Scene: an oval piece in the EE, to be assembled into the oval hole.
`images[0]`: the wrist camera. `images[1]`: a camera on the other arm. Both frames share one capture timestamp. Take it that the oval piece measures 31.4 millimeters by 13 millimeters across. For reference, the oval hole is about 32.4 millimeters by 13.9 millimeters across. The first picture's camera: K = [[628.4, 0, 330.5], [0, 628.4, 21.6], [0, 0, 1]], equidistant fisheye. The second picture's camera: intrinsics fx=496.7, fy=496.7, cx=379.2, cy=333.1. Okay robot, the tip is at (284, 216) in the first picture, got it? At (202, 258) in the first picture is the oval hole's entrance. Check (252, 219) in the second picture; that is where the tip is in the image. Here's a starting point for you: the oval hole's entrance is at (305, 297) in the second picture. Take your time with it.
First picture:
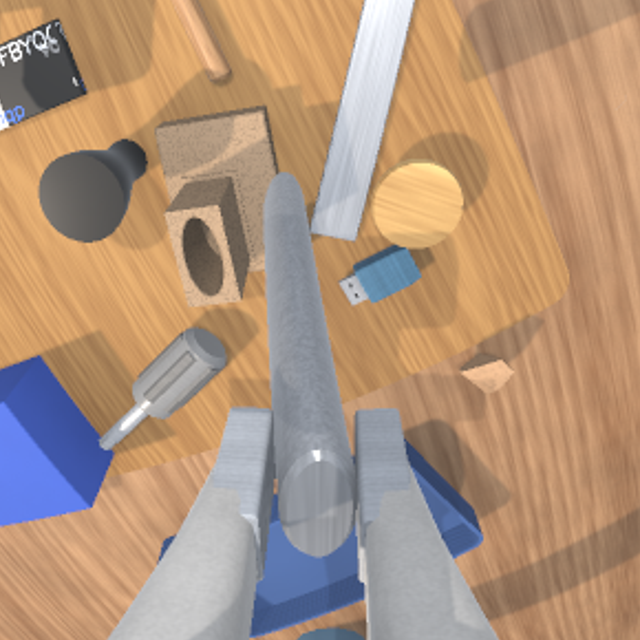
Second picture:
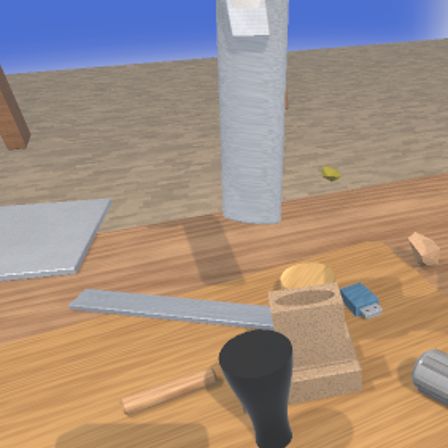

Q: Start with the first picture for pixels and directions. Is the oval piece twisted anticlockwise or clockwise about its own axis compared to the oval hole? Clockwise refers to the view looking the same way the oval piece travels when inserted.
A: clockwise
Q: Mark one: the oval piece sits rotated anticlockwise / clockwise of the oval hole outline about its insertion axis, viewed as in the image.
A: clockwise
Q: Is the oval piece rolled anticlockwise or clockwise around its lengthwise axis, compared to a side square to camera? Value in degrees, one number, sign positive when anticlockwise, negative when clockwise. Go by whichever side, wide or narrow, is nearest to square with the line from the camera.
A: -4
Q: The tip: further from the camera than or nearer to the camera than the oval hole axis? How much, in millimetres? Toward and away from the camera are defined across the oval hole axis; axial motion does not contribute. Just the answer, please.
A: 35.6 mm nearer
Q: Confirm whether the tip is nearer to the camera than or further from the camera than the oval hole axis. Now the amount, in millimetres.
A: 35.6 mm nearer
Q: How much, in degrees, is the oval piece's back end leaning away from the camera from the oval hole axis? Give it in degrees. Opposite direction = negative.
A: 7
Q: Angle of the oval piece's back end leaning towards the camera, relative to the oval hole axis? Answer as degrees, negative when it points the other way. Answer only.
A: -7
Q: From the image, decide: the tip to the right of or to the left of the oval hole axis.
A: right
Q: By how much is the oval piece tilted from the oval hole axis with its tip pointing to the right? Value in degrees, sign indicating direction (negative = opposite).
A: -7
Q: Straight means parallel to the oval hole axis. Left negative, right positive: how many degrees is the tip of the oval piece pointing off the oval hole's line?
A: -7°
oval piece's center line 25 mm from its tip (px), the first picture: (288, 258)
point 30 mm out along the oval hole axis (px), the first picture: (188, 292)
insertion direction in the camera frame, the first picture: [-0.04, -0.02, 1.00]
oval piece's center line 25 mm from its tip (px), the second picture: (252, 175)
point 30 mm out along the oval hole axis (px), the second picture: (299, 249)
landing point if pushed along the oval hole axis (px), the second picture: (260, 268)
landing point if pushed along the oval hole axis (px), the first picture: (287, 188)
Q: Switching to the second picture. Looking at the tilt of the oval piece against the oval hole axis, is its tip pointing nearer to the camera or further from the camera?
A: nearer
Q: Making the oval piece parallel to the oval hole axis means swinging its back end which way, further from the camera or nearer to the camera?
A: nearer
